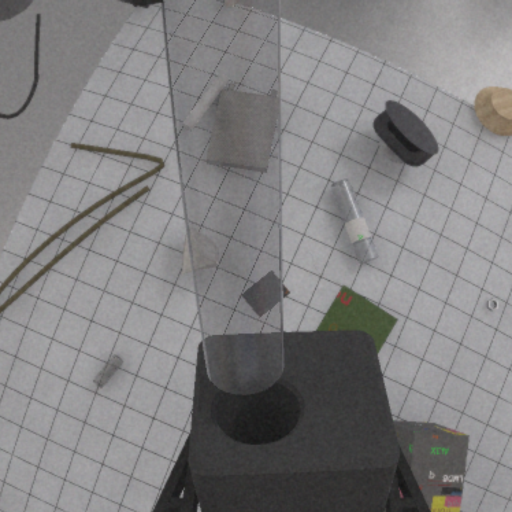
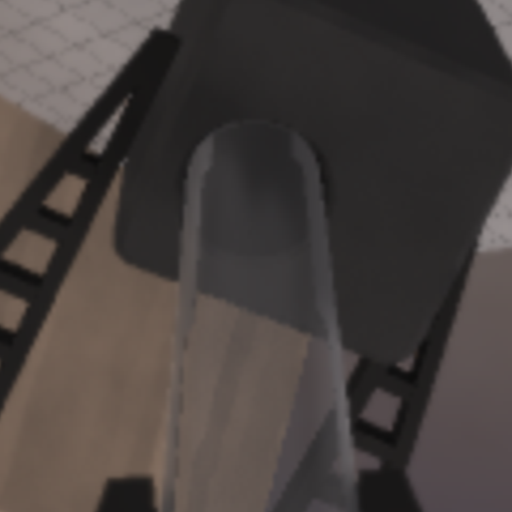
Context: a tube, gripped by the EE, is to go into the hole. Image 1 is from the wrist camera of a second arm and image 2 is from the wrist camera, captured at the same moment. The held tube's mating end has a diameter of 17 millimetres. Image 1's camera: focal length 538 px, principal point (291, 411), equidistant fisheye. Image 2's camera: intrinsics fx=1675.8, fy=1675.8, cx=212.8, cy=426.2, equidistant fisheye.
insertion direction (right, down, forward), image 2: [0.01, -0.49, 0.87]
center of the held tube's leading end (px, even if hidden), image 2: (253, 179)
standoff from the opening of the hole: 8 mm
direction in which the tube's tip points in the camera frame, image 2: [0.01, -0.49, 0.87]
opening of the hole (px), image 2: (254, 194)
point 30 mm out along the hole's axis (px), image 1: (251, 301)
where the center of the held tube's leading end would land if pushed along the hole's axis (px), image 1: (247, 393)
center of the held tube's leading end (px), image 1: (245, 369)
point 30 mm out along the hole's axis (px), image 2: (258, 287)
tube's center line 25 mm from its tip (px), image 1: (237, 276)

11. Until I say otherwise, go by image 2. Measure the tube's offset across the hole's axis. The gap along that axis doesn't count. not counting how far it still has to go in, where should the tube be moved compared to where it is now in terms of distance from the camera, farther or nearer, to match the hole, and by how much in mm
farther, 5 mm

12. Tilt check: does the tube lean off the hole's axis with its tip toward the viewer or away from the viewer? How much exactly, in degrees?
0 degrees
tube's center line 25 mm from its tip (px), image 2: (254, 257)
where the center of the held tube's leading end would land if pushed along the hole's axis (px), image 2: (252, 158)
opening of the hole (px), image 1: (257, 407)

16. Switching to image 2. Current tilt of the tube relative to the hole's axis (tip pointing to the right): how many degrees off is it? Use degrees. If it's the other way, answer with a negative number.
0
